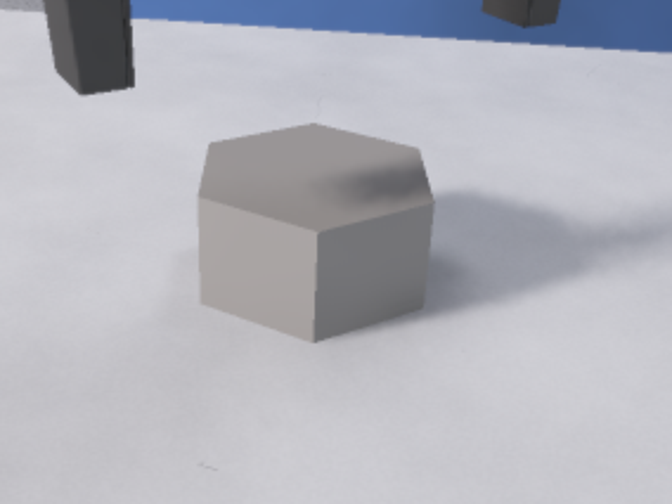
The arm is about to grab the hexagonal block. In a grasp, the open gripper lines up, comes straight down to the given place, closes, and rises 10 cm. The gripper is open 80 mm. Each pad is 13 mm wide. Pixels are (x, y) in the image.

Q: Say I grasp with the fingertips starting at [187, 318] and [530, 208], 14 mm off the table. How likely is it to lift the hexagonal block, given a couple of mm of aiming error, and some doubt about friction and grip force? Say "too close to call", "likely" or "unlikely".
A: too close to call
